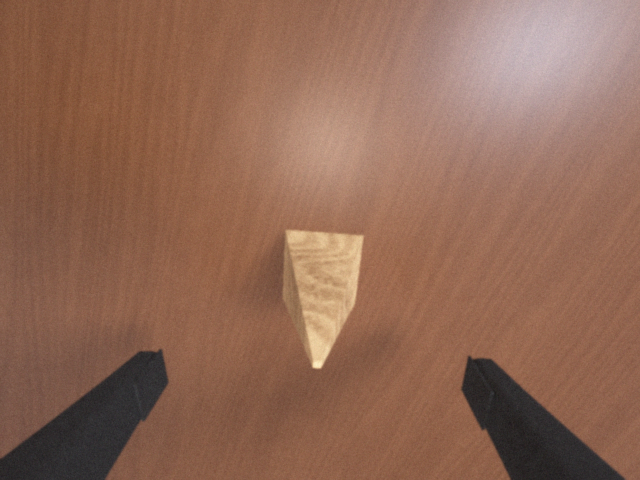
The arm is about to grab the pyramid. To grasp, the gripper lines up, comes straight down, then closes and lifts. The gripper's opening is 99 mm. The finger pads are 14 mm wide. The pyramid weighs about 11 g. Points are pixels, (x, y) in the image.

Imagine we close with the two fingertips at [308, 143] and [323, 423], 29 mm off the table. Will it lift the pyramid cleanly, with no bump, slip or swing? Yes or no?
Yes
